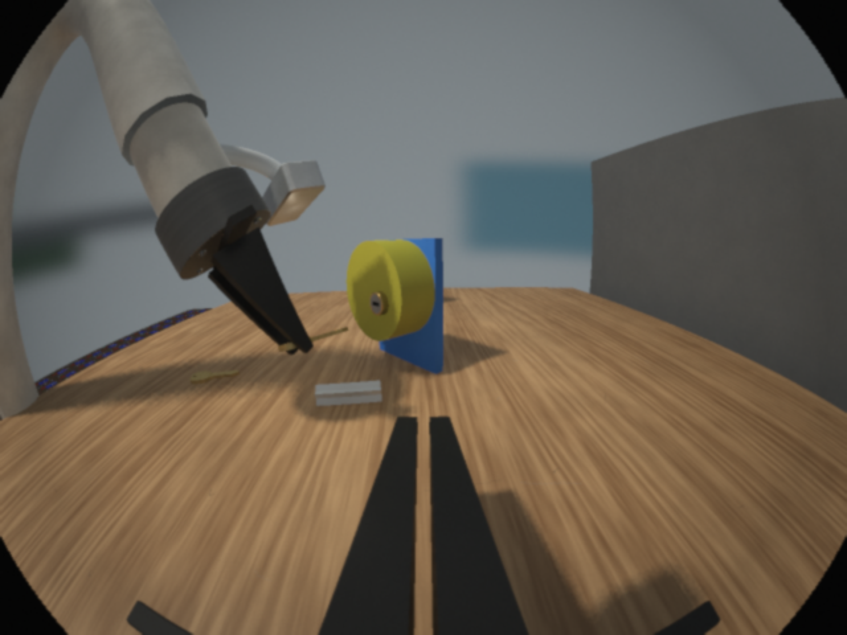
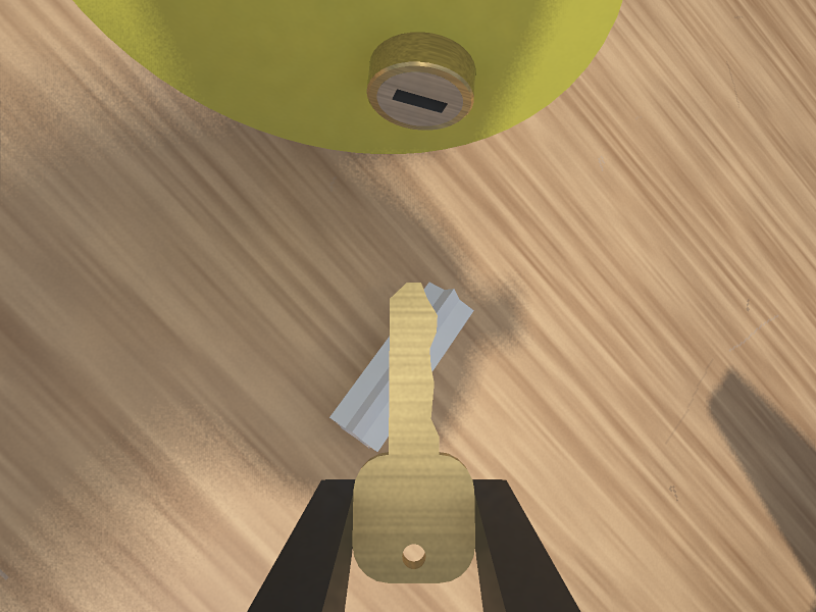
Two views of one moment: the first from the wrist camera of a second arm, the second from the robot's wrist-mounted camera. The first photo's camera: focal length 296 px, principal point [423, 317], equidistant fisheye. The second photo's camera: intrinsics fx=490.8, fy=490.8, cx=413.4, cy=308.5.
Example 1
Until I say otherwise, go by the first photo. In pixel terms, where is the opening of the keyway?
[375, 304]
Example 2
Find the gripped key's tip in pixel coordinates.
[347, 328]
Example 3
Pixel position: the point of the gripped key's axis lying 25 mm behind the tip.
[316, 338]
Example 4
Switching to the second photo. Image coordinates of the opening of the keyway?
[419, 101]
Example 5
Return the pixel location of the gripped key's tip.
[413, 284]
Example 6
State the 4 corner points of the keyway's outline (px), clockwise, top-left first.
[396, 88], [448, 103], [441, 113], [391, 99]
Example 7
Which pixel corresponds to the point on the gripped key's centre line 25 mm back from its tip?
[413, 420]
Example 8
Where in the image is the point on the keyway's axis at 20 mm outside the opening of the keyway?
[410, 209]
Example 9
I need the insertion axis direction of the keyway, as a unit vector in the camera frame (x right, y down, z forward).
[0.08, -0.98, 0.20]
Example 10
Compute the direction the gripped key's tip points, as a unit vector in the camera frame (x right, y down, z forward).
[0.00, -0.99, 0.15]
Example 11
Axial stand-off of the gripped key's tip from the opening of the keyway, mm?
29.0 mm
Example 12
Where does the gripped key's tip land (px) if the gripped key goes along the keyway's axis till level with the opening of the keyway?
[425, 143]
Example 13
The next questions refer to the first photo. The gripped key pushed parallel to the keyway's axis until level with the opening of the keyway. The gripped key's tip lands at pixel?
[380, 321]
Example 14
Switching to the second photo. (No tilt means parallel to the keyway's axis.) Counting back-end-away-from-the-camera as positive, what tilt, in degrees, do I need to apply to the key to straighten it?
-3 degrees
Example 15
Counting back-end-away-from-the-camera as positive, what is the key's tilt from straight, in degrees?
3 degrees
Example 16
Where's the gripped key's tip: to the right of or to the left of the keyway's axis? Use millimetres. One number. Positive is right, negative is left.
1.8
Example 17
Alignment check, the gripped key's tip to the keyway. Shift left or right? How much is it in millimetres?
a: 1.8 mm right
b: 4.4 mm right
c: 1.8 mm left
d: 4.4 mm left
c
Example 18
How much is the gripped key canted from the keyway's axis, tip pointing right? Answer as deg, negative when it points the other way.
-5
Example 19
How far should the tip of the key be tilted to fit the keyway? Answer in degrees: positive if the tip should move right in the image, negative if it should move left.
+5°
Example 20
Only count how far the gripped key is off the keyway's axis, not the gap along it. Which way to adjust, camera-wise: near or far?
Near.
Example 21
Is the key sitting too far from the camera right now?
Yes
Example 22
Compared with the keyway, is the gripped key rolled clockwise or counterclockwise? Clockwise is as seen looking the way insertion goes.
counterclockwise
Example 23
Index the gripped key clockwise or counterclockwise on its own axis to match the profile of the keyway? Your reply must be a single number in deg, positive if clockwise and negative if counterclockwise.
18
